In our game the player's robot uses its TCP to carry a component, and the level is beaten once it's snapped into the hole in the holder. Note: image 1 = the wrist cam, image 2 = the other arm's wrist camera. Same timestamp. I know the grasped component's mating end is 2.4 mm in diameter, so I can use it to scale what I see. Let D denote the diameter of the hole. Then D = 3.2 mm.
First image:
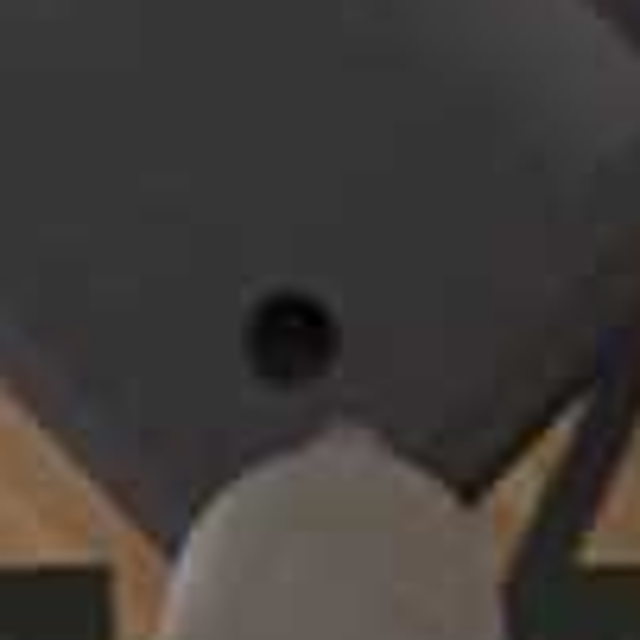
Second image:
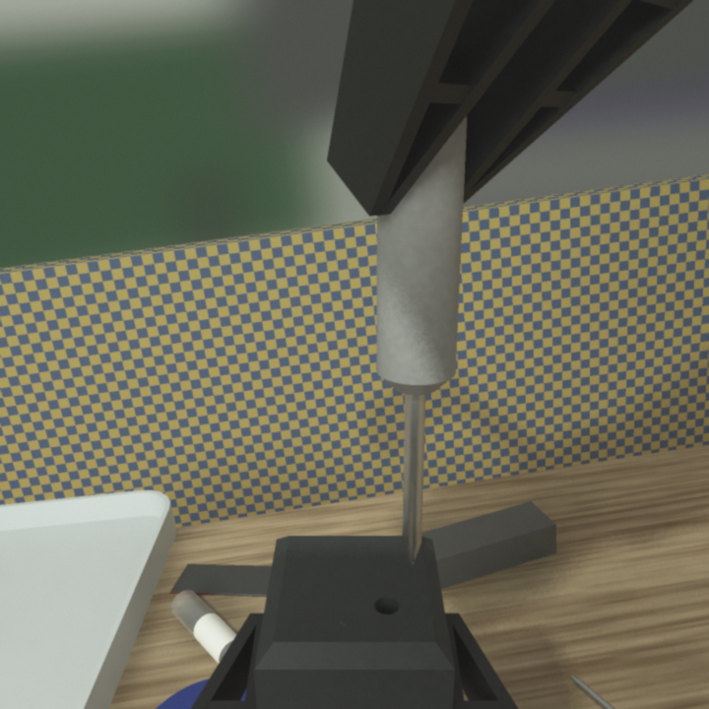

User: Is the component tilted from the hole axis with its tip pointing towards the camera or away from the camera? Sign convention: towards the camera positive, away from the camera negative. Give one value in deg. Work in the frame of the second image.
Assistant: 2
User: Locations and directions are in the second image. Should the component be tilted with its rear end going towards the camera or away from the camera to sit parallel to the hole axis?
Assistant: towards
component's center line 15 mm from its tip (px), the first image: (341, 538)
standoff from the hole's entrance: 6.0 mm
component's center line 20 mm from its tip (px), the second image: (414, 417)
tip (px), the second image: (411, 565)
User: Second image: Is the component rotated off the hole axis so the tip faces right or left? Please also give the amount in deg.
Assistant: 0°
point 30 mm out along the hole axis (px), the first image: (239, 555)
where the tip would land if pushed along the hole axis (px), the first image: (355, 402)
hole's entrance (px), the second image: (386, 605)
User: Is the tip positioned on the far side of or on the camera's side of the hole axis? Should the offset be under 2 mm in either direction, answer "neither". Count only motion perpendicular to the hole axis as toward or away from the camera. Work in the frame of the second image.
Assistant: neither
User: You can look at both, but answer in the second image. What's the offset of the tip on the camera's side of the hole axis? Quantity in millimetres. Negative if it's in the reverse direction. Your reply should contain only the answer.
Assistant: -0.4
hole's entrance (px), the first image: (290, 340)
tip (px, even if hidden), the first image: (349, 440)
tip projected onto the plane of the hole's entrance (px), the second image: (409, 605)
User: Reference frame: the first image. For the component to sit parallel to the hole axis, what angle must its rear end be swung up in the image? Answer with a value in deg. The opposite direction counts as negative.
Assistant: -2
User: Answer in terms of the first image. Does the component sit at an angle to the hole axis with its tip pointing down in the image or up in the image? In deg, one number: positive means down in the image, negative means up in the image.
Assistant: 2
